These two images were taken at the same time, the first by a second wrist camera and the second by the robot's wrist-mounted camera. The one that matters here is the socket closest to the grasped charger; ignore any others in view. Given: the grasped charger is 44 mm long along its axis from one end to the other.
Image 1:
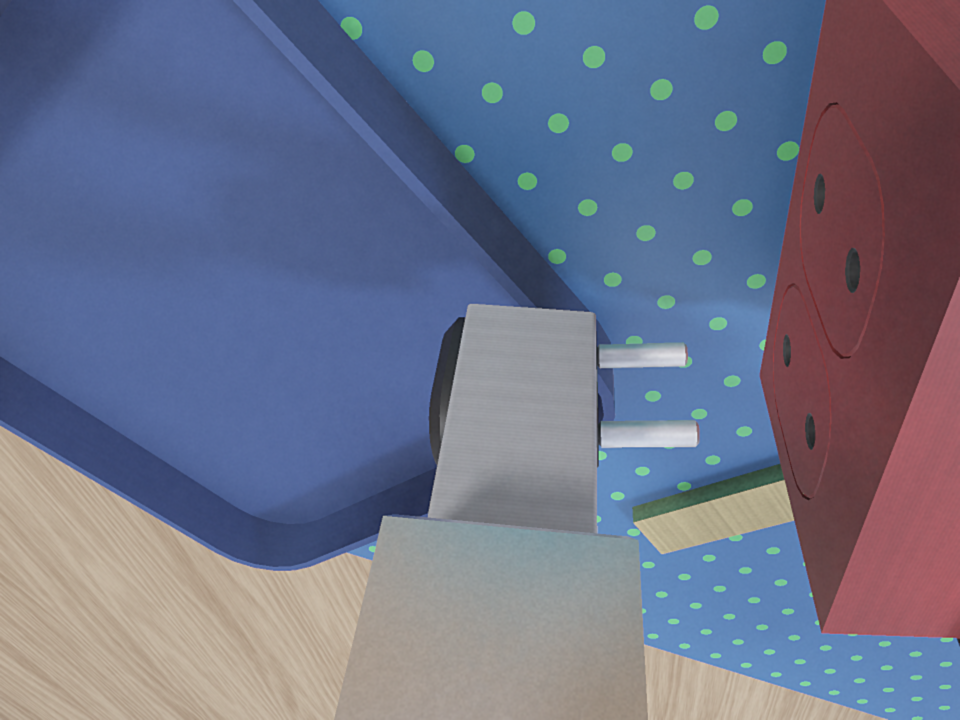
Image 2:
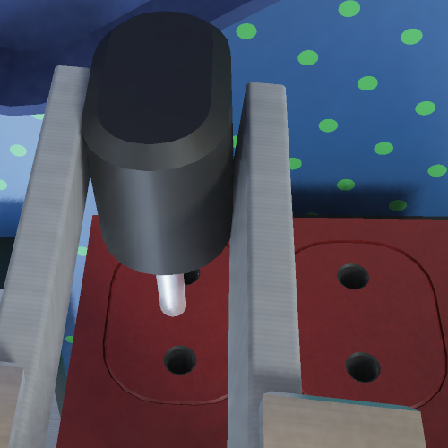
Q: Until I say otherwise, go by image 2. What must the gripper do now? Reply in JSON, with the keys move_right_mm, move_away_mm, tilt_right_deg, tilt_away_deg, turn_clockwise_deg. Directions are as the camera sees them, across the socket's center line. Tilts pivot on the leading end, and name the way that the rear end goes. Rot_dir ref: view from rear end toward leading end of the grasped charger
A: {"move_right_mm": 0.1, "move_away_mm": 0.2, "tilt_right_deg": 0, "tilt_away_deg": 0, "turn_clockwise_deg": 0}
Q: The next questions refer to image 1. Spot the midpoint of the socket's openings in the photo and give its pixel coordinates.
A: (797, 388)
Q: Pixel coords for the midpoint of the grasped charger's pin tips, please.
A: (692, 391)
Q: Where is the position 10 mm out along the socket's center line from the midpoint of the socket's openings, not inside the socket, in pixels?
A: (736, 389)
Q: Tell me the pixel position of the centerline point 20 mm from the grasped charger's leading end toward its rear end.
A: (575, 393)
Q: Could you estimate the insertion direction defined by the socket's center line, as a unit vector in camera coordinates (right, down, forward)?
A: [0.99, -0.02, -0.17]
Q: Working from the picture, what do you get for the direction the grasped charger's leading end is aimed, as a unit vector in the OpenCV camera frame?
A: [0.99, -0.03, -0.17]
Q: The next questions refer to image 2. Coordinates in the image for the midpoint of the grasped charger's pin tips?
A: (176, 260)
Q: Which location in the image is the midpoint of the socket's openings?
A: (182, 314)
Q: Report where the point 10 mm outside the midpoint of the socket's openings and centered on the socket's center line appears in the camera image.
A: (179, 283)
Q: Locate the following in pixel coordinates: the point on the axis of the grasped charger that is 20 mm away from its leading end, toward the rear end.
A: (168, 184)
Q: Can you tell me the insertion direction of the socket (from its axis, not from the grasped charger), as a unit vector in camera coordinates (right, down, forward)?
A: [0.11, 0.72, 0.68]
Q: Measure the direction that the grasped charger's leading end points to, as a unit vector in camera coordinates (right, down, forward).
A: [0.12, 0.72, 0.68]
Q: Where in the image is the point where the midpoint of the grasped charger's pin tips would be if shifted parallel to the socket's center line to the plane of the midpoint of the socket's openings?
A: (182, 315)
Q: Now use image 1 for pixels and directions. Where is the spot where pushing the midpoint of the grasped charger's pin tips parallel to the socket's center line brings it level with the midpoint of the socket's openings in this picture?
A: (798, 389)
